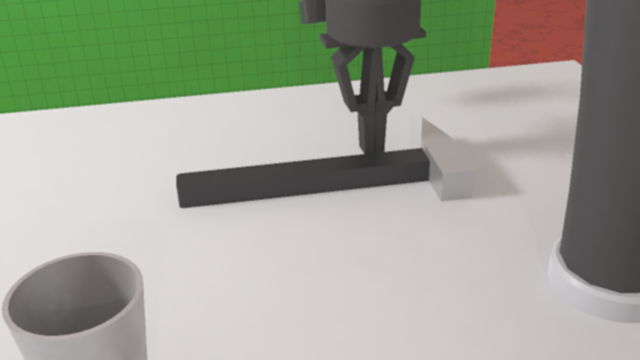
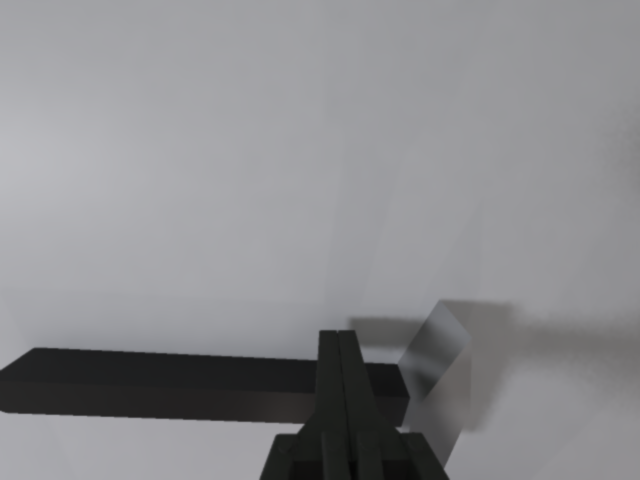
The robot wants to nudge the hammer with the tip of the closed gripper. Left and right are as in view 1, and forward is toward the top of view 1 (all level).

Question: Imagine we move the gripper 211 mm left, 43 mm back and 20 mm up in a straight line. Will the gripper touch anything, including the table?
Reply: No.
